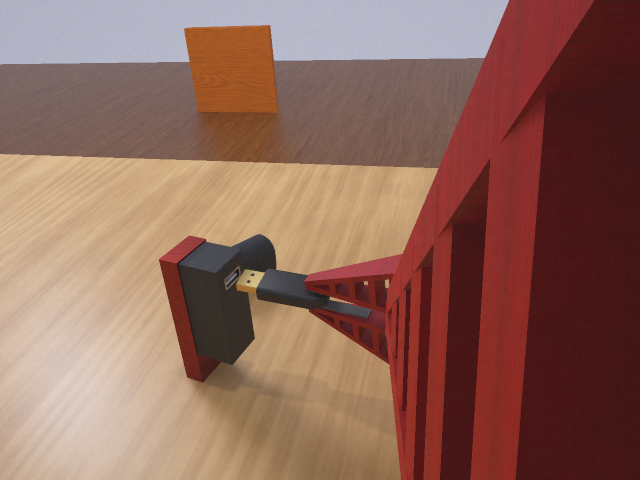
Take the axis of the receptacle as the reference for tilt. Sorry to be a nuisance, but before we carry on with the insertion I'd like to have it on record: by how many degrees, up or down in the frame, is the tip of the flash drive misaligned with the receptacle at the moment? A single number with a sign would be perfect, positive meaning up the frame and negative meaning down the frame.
-3°

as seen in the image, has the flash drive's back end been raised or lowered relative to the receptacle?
it's been raised.

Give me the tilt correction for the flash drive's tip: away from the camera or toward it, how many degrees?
Away from the camera, 9°

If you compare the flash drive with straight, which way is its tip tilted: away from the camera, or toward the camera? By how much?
Toward the camera, 9 degrees

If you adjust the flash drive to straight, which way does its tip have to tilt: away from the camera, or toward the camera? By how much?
Away from the camera, 9 degrees
